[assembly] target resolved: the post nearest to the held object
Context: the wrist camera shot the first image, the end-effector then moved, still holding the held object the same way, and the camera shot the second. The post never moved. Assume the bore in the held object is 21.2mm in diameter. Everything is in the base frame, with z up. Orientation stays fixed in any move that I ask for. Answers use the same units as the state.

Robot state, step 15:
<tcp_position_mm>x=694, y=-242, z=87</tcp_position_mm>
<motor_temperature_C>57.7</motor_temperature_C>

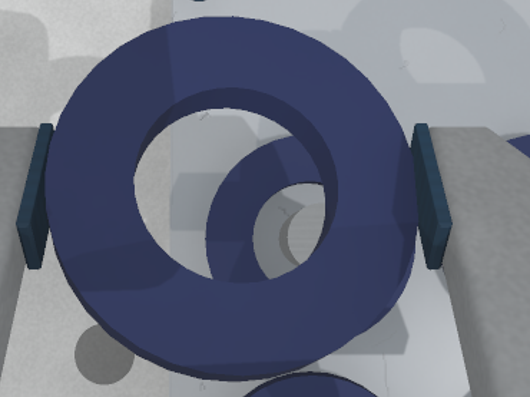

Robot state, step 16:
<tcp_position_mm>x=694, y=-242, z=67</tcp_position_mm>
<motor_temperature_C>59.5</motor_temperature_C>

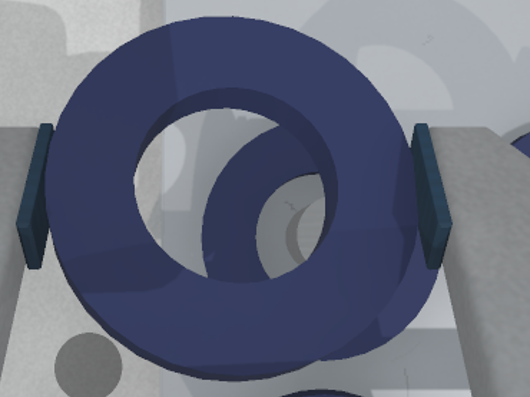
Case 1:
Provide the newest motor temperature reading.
59.5 C
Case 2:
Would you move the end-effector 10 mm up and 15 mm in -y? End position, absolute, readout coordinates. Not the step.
x=694, y=-257, z=77
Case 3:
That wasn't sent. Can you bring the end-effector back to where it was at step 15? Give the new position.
x=694, y=-242, z=87
